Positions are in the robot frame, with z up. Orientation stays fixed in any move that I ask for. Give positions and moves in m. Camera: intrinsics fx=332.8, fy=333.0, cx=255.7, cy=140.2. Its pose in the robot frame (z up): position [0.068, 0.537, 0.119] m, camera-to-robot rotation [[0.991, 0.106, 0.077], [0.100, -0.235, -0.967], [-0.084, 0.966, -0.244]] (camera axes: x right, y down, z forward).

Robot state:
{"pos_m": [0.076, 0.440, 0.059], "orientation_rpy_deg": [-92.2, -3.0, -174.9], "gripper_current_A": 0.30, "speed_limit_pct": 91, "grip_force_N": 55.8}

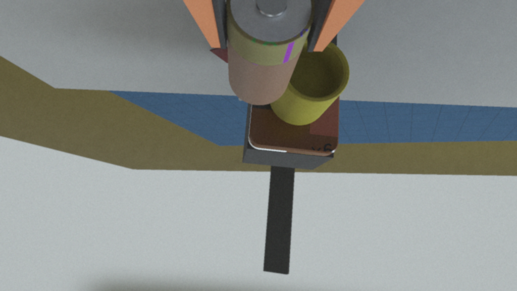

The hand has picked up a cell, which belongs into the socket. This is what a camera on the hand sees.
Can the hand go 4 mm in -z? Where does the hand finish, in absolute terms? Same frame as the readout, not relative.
[0.076, 0.440, 0.055]
